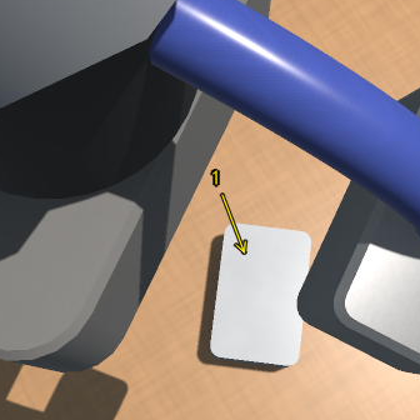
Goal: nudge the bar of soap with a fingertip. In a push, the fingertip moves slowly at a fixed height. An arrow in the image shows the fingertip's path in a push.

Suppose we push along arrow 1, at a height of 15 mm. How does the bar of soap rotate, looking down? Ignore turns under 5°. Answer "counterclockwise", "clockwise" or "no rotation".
no rotation
